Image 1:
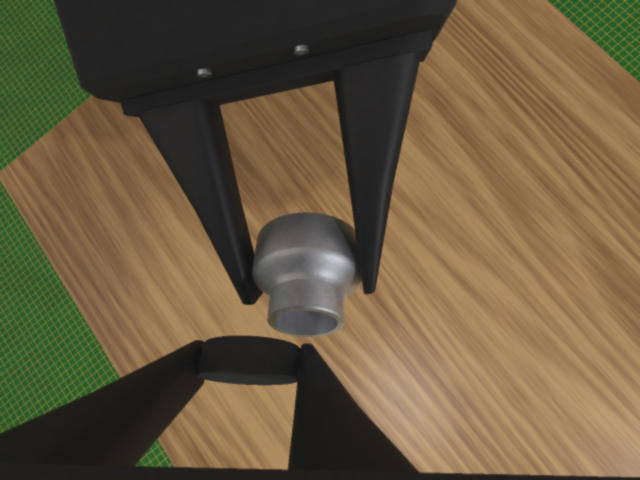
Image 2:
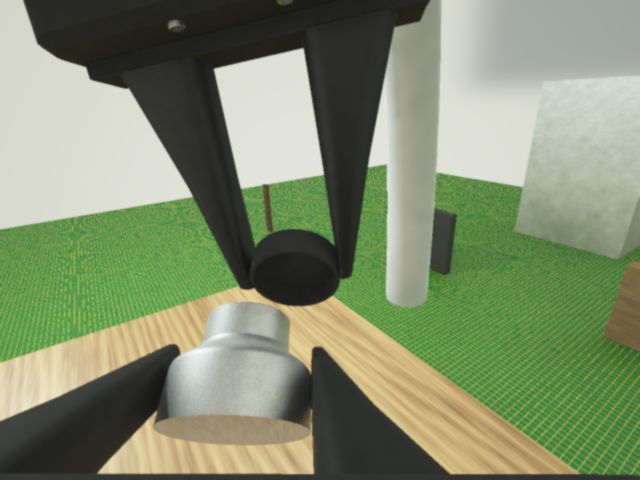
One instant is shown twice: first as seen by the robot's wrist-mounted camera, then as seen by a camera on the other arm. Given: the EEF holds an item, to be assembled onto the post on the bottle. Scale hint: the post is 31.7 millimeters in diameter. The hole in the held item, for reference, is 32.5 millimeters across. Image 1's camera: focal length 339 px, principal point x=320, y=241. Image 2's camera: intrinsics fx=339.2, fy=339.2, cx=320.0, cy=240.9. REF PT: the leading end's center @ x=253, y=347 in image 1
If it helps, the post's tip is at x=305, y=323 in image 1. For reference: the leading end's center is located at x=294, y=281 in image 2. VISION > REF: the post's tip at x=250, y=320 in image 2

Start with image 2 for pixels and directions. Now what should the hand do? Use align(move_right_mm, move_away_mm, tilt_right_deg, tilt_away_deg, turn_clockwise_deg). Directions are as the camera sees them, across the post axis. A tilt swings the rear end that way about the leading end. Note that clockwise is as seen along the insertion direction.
align(-15.8, 12.5, -3, -6, 0)
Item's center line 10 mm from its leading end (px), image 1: x=249, y=375
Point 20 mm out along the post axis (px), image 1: x=303, y=374
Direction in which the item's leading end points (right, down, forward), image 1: [0.02, -0.87, 0.49]
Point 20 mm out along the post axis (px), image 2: x=256, y=277
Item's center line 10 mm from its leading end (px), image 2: x=296, y=262
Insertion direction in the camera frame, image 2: [0.00, 0.77, -0.63]
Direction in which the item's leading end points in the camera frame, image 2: [-0.03, 0.71, -0.71]
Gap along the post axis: 12.0 mm
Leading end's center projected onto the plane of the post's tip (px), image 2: x=293, y=308
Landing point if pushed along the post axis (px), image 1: x=256, y=316

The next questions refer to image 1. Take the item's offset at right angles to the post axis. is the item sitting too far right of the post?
no

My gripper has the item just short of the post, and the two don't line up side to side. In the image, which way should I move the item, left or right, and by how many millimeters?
Right, 19.7 mm
